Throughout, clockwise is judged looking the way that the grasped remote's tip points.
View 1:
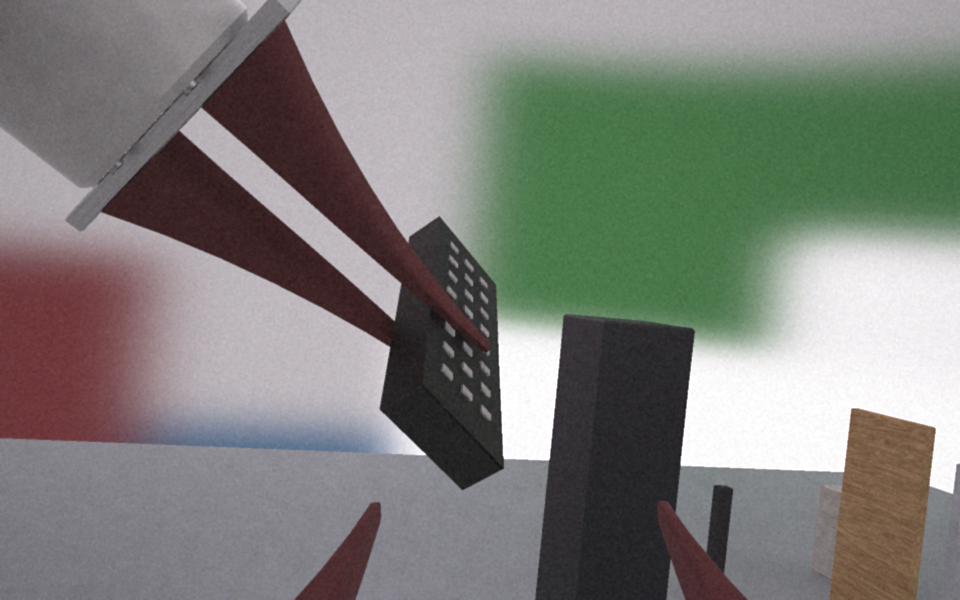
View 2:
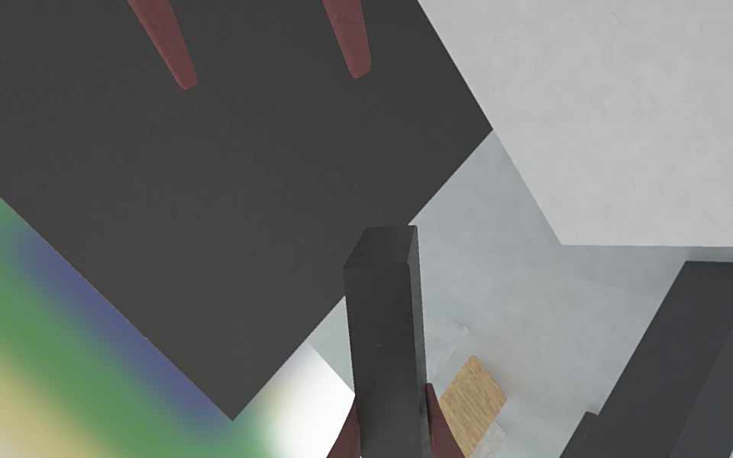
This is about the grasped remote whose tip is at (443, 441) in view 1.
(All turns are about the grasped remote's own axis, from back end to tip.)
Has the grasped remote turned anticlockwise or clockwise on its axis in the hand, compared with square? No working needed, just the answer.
Anticlockwise
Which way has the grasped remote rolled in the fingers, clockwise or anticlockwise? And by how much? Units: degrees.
Anticlockwise, 5°
